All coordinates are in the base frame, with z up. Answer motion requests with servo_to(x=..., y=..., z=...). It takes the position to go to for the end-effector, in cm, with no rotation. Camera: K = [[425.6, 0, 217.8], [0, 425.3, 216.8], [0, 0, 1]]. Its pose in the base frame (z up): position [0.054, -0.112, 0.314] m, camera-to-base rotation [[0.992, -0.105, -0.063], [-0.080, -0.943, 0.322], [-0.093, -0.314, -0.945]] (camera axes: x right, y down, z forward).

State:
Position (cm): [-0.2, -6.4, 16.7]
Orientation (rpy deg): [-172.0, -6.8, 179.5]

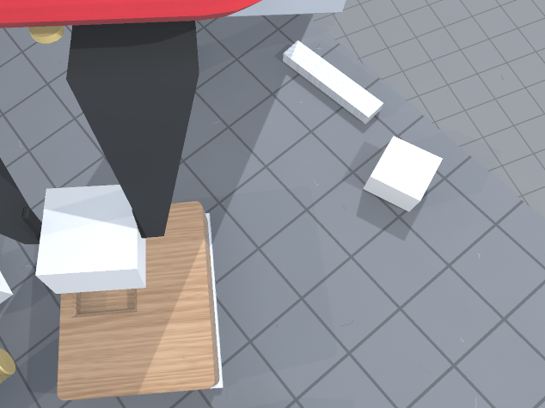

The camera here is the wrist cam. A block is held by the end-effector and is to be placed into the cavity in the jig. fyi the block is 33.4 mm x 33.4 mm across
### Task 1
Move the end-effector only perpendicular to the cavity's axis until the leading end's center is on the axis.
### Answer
servo_to(x=-3.3, y=-5.8, z=16.7)
